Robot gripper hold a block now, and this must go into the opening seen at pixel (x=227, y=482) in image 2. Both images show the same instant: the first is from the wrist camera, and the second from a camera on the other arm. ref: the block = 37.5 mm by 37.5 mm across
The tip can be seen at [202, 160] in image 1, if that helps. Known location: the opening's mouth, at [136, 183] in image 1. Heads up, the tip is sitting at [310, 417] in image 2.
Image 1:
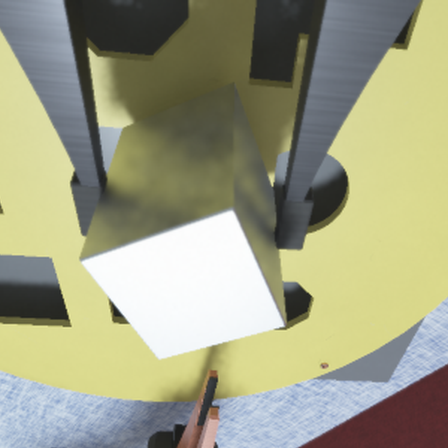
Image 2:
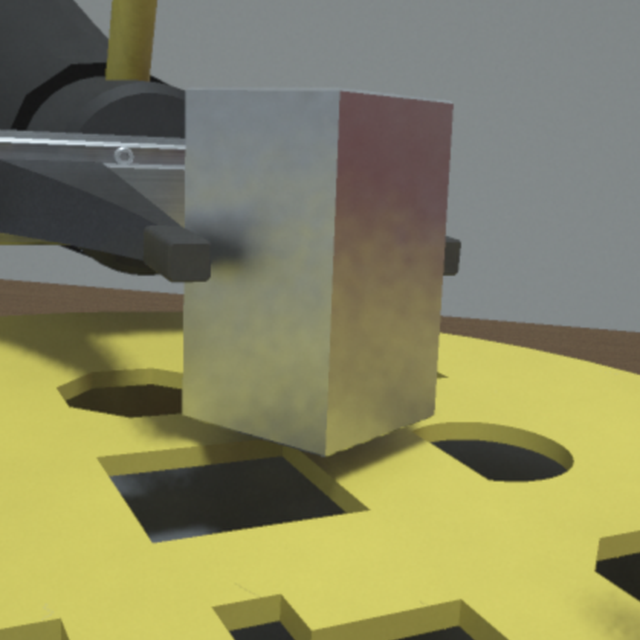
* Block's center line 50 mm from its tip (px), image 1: [193, 254]
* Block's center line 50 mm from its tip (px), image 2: [319, 176]
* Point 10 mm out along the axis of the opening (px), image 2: [229, 431]
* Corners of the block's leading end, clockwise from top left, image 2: [186, 417], [300, 386], [430, 417], [324, 457]
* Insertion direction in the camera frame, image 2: [-0.07, 0.97, 0.22]
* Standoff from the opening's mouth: 5.9 mm
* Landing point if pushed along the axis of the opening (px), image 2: [309, 443]
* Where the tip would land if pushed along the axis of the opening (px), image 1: [203, 150]
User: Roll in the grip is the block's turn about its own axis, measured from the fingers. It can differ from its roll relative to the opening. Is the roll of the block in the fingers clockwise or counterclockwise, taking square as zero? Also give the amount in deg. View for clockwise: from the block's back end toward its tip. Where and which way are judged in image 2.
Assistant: Counterclockwise, 26 deg
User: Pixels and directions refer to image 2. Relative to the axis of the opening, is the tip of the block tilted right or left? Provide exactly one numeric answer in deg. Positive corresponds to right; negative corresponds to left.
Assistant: 1
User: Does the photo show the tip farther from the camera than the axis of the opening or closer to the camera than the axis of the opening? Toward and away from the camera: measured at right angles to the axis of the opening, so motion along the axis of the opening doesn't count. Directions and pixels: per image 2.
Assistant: Farther
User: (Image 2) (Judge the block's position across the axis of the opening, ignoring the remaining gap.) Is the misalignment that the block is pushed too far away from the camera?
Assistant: Yes
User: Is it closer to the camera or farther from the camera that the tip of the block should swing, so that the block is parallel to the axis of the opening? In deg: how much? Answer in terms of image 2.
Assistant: Farther, 2 deg
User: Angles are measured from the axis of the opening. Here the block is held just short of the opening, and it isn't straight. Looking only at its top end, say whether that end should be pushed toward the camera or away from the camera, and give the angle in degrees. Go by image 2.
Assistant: Toward the camera, 2°
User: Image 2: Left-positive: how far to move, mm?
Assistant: 15.8 mm
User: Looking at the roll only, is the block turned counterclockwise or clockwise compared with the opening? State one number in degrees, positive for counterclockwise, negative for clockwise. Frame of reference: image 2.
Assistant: 26
